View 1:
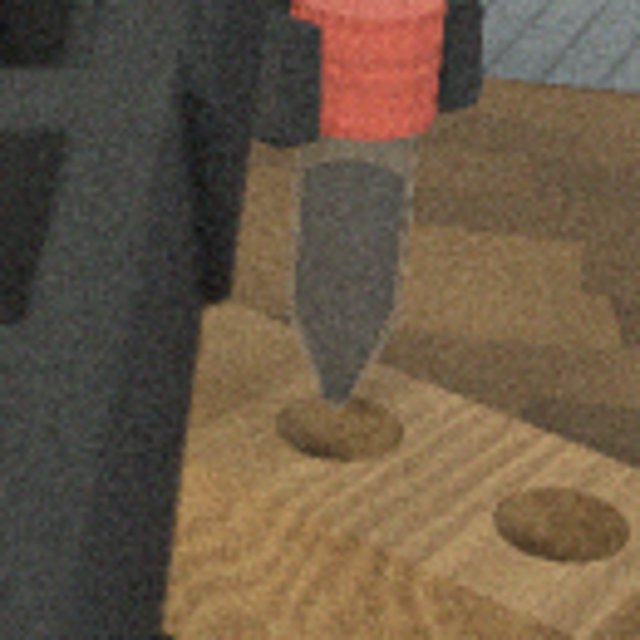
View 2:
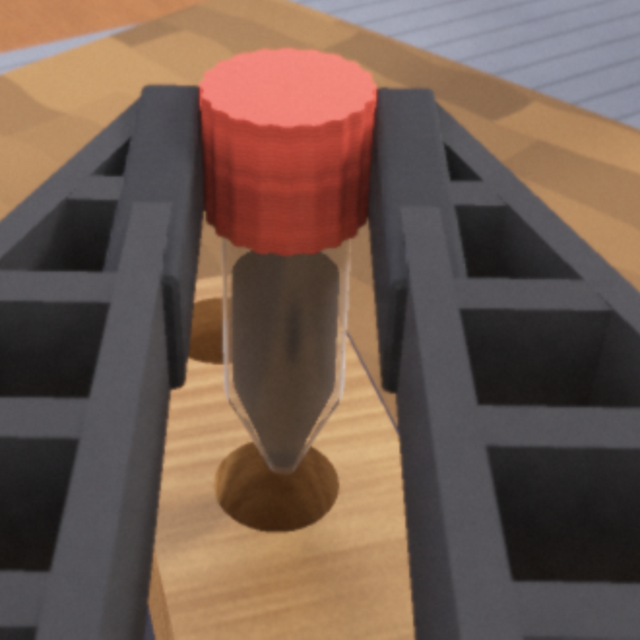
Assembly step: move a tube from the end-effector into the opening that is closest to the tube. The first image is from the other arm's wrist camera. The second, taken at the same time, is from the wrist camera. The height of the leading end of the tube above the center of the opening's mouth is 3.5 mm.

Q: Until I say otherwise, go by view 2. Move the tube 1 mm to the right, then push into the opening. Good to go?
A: No. That move goes the wrong way. Shift the tube 1 mm to the left. Then push it straight in.
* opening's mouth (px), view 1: (339, 427)
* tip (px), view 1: (335, 401)
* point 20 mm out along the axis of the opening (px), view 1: (353, 269)
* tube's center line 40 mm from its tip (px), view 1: (362, 75)
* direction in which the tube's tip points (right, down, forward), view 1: [-0.09, 0.96, 0.26]
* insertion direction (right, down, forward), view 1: [-0.09, 0.96, 0.27]
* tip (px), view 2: (282, 463)
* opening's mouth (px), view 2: (276, 483)
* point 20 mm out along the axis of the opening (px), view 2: (277, 352)
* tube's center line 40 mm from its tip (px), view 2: (286, 171)
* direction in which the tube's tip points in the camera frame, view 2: [0.00, 0.86, 0.51]
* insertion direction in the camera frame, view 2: [-0.01, 0.86, 0.51]
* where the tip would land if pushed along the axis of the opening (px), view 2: (282, 484)
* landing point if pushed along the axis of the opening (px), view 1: (332, 428)
